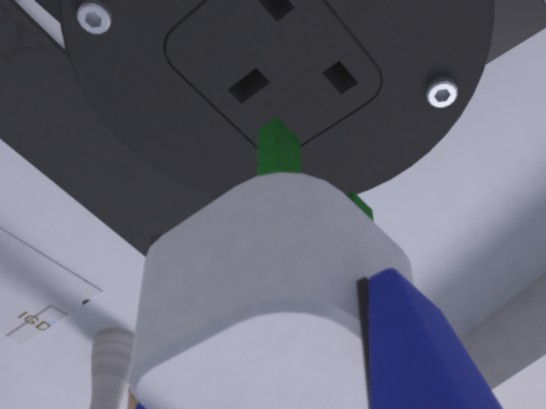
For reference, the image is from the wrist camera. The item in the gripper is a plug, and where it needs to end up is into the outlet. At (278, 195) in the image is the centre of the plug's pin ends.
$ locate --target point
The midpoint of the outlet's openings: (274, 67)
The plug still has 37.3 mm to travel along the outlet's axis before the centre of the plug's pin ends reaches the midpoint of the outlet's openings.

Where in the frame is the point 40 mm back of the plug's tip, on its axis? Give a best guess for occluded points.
(280, 377)
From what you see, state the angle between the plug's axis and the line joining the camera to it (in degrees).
43°
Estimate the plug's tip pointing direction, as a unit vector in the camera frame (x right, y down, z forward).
[-0.01, -0.81, 0.59]
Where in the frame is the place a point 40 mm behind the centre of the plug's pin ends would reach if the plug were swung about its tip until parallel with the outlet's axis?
(267, 375)
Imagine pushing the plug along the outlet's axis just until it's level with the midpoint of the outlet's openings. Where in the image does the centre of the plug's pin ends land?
(285, 79)
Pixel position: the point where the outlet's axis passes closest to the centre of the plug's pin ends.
(265, 183)
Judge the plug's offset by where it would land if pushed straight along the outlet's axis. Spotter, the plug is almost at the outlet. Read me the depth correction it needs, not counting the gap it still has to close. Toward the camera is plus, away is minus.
+3 mm
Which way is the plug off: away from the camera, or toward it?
away
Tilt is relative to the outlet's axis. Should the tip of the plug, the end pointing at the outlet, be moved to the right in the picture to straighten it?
Yes
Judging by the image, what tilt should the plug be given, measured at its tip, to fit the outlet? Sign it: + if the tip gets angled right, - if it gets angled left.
3°
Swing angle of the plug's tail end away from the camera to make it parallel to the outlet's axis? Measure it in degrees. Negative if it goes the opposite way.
-1
